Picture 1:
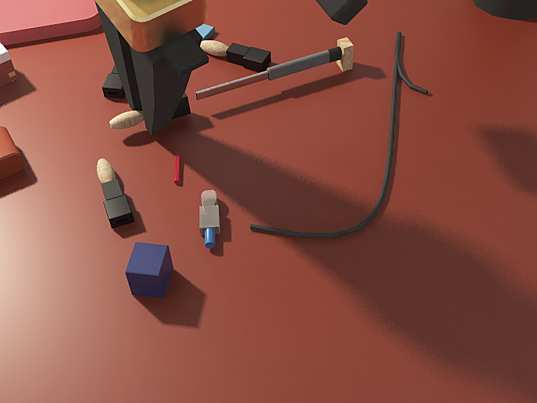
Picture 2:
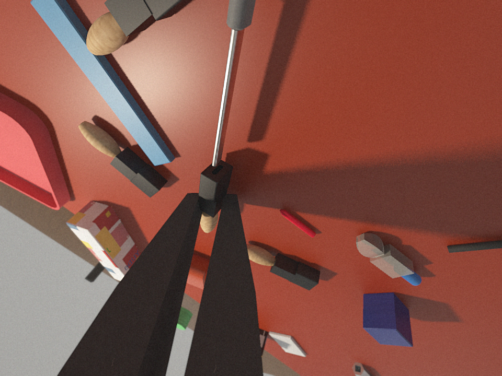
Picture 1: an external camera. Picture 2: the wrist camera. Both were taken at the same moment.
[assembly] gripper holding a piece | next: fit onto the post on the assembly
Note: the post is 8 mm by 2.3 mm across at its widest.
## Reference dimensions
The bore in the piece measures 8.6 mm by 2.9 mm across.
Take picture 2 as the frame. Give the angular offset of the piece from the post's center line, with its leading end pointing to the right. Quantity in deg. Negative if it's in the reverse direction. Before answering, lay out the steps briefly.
Leading end at (217, 169)
50 mm back along its center line: (208, 220)
If it were straight, that would be at (208, 220)
The difference has a component of 0.0 px to the right
At about 1.48 px/mm, that's 0.0 / 1.48 = 0.0 mm
Its back end leans asin(0.0 / 50) = 0° that way
Answer: 0

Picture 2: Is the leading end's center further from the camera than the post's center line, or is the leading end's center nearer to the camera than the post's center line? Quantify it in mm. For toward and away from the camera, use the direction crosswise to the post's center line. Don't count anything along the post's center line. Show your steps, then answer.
Picture 2: leading end at (217, 169), post at (216, 162)
Picture 1: leading end at (187, 101), post at (196, 96)
Let g be the gap along the axis, d the offset away from picture 2's camera, and s the offset to the right in picture 2
s ≈ 1.1 mm
In picture 2 it looks 3.9 mm out along the axis: 0.73 g - 0.68 d = 3.9
In picture 1 it looks 7.6 mm out along the axis: 0.98 g + 0.15 d - 0.09 s = 7.6
Solving: g = 7.5 mm, d = 2.3 mm
Answer: further, 2.3 mm

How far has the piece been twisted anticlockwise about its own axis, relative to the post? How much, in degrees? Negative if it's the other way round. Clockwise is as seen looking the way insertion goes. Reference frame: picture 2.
9

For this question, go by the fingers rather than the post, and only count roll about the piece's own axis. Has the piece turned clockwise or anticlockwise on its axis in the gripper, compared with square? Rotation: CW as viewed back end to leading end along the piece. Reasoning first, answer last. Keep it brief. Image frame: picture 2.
Across its leading end, its midline runs from (209, 164) to (225, 174)
Square in the fingers, that would run from (207, 167) to (227, 171)
So it's rolled about 26° anticlockwise
Answer: anticlockwise

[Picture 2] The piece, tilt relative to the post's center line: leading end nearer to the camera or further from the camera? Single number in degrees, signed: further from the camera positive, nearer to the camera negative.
0

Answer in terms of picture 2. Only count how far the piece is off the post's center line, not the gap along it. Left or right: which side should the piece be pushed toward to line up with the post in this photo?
left

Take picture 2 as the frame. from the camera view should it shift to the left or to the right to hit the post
to the left
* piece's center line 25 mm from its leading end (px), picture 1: (156, 111)
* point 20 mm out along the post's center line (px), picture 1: (171, 103)
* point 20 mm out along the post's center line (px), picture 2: (212, 187)
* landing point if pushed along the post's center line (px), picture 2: (219, 159)
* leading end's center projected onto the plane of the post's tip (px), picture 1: (196, 99)
